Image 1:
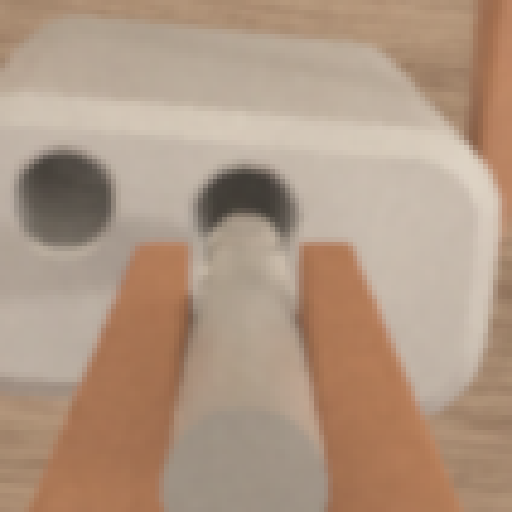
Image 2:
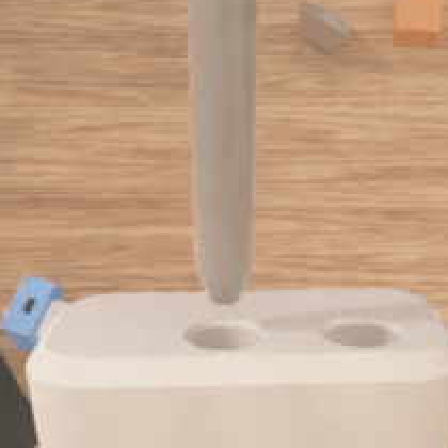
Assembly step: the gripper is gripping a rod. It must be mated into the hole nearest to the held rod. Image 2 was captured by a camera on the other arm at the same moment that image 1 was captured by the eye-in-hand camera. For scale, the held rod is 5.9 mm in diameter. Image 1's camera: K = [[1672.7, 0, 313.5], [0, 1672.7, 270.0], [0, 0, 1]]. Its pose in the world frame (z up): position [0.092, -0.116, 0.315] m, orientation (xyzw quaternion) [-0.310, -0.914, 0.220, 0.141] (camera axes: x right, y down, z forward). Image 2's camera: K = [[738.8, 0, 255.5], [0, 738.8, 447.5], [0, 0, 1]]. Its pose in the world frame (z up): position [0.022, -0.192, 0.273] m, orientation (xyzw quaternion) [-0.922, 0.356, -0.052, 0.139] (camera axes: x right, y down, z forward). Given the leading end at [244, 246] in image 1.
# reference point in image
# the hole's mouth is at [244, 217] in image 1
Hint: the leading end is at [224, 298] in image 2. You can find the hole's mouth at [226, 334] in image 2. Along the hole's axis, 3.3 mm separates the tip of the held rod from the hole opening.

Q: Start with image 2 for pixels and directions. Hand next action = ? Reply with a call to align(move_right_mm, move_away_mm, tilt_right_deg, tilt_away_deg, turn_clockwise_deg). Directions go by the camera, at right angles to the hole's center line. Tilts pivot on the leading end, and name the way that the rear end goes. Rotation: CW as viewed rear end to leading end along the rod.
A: align(0.1, -1.6, -2, 6, 0)
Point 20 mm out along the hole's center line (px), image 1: [250, 281]
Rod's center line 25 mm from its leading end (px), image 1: [244, 294]
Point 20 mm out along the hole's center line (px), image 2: [218, 125]
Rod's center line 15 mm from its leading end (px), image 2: [223, 147]
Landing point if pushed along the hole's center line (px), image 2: [225, 328]
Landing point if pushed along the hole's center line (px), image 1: [243, 237]
